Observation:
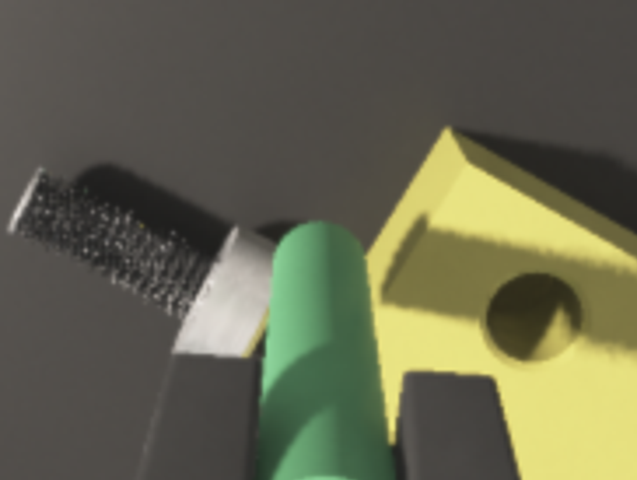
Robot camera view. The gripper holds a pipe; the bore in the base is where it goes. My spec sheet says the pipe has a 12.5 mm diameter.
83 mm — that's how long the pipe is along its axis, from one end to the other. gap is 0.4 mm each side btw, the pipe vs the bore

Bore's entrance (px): [535, 320]
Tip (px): [319, 266]
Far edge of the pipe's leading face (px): [333, 309]
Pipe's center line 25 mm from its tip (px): [321, 324]
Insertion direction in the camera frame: [0.08, -0.26, 0.96]
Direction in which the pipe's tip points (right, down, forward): [0.09, -0.28, 0.96]
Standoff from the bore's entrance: 10 mm
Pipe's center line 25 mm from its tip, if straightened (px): [322, 321]
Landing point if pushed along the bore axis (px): [319, 248]
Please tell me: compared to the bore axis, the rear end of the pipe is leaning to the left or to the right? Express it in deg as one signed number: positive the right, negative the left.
-1
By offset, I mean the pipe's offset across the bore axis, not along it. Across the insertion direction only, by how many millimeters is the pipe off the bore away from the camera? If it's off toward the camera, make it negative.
-19 mm
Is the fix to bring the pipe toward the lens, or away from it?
Away from the lens, 19 mm.
